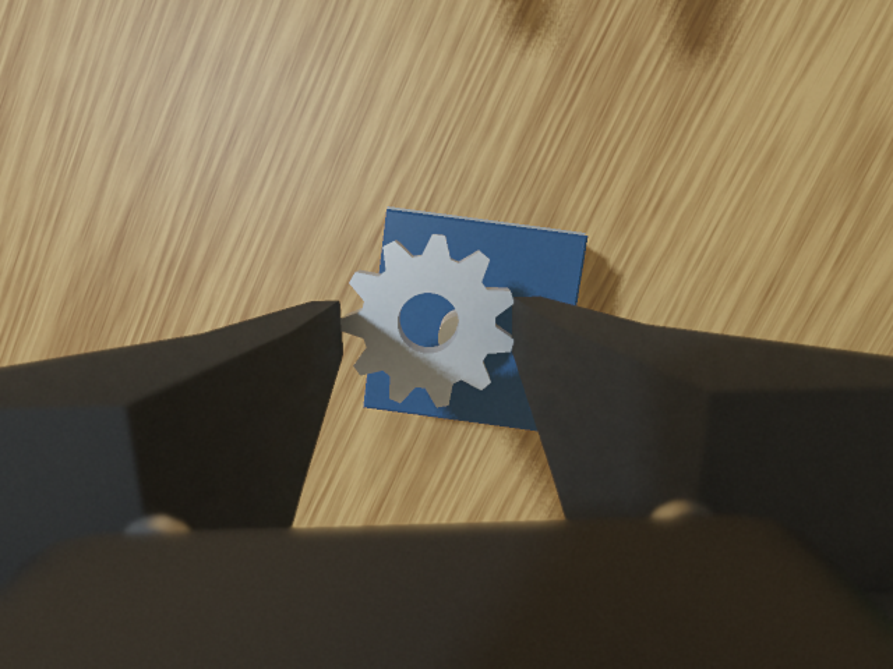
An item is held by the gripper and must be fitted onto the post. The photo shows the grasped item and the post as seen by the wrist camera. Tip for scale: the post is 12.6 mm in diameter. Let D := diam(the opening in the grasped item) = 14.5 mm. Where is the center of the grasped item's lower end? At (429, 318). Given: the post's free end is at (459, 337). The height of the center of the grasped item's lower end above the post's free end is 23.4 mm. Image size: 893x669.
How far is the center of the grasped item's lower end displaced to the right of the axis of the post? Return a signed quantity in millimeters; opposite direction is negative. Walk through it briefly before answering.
Leading end at (429, 318), post at (459, 337)
Gap along the axis ≈ 23.4 mm
Pushed straight on, it lands at (433, 309)
Its miss has a component of 26.3 px left
Scale that way ≈ 3.5 px/mm
Offset = 26.3 / 3.5 = 7.5 mm
Answer: -7.5
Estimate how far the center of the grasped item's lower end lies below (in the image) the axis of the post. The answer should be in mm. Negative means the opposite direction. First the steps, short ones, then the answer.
Leading end at (429, 318), post at (459, 337)
Gap along the axis ≈ 23.4 mm
Pushed straight on, it lands at (433, 309)
Its miss has a component of 28.2 px toward the top of the picture
Scale that way ≈ 3.48 px/mm
Offset = 28.2 / 3.48 = 8.1 mm
Answer: -8.1
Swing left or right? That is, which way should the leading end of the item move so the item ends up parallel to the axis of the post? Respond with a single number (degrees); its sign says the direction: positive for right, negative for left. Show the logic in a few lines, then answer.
Leading end at (429, 318)
10 mm back along its center line: (427, 325)
If it were straight, that would be at (426, 323)
The difference has a component of 1.0 px right
At about 4.33 px/mm, that's 1.0 / 4.33 = 0.2 mm
Its tail end leans asin(0.2 / 10) = 1° that way, so its leading end points left
Answer: 1
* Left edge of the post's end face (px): (437, 337)
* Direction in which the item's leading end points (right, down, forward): [0.00, -0.18, 0.98]
